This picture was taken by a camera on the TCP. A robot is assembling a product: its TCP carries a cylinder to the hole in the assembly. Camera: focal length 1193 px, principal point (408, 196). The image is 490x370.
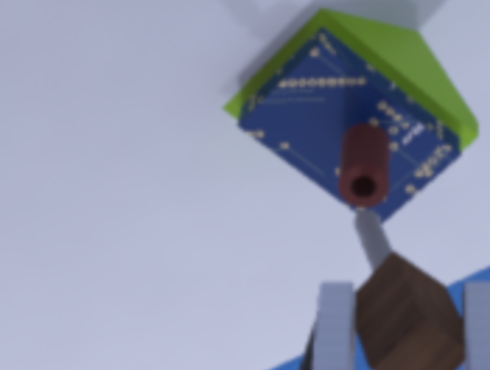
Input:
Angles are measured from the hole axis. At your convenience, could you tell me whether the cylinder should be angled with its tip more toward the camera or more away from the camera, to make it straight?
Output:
Toward

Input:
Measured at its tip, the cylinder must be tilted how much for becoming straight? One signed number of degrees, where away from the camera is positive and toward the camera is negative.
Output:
-9°

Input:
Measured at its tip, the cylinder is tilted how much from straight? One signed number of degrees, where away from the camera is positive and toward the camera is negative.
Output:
+9°

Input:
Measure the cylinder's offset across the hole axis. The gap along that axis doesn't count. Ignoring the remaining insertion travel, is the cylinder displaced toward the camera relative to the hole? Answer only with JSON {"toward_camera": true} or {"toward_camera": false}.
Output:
{"toward_camera": false}

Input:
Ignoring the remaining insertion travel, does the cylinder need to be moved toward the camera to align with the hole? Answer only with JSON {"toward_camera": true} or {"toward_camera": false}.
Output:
{"toward_camera": true}

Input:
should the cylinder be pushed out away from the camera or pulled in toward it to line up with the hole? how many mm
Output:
pulled in toward the camera, 3.6 mm

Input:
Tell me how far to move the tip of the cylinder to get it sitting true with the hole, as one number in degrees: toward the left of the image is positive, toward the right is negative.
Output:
-13°

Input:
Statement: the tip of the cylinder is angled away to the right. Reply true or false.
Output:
false

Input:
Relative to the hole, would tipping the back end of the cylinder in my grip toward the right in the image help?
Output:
No
